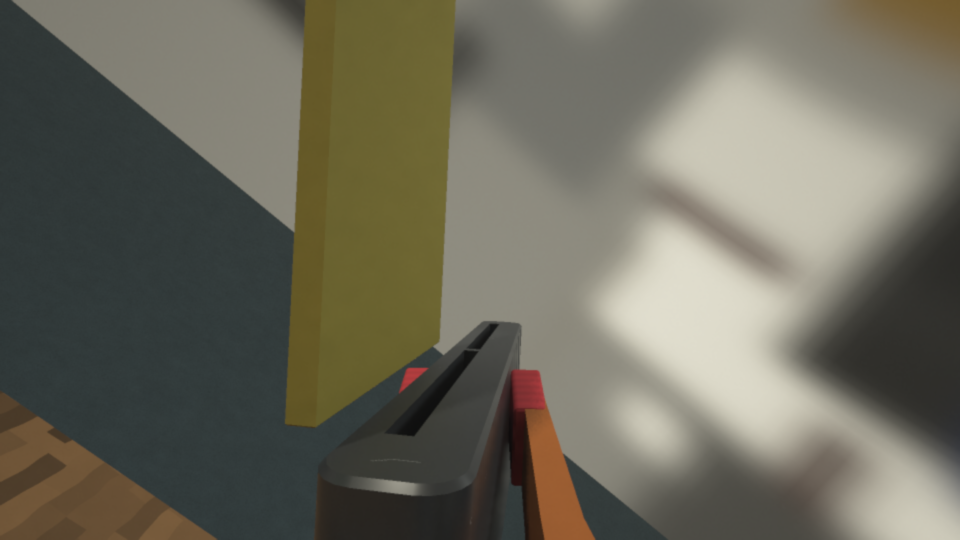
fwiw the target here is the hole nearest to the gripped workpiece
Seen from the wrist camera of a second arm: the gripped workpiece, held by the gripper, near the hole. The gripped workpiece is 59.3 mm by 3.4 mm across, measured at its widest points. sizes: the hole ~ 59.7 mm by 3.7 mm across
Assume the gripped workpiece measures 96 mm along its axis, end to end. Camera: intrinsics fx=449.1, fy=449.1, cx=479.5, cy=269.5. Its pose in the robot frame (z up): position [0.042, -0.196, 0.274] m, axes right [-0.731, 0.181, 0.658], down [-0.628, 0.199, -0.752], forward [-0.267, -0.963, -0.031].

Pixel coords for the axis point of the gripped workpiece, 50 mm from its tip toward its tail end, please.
(405, 74)
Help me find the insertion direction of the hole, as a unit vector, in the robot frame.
[-0.59, 0.19, -0.79]
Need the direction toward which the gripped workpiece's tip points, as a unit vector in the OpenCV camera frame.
[-0.05, 1.00, 0.00]
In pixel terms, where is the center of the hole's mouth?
(448, 377)
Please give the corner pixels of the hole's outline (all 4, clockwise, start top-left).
(464, 350), (479, 351), (414, 436), (383, 433)
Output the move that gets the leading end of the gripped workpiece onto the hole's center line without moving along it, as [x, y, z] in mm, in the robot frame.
[-8.9, -5.1, 5.5]
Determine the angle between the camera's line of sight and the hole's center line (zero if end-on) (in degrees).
76 deg
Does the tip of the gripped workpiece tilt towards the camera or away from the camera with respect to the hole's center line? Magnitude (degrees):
0 deg
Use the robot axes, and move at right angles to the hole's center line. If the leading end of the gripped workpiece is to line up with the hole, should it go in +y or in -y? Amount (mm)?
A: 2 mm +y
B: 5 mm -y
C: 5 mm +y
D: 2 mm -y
B
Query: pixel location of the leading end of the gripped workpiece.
(391, 368)
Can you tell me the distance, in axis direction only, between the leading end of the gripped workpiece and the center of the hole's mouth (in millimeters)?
3 mm
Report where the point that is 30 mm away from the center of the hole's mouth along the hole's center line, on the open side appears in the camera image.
(456, 216)
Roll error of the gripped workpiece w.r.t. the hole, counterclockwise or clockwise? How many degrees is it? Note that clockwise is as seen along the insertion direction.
0 deg
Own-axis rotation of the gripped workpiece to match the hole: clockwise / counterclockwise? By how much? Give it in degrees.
0 deg
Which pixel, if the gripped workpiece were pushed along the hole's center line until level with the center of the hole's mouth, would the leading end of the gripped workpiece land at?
(391, 384)
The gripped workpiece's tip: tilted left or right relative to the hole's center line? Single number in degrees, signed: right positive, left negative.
0
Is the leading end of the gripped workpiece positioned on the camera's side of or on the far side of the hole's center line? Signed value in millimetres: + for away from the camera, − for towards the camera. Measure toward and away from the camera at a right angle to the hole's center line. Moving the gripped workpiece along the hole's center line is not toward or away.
-6
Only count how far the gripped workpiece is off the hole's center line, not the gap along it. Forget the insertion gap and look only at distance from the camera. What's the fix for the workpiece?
Move it away from the camera.
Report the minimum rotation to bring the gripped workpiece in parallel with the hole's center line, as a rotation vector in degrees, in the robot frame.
[0, 0, 0]
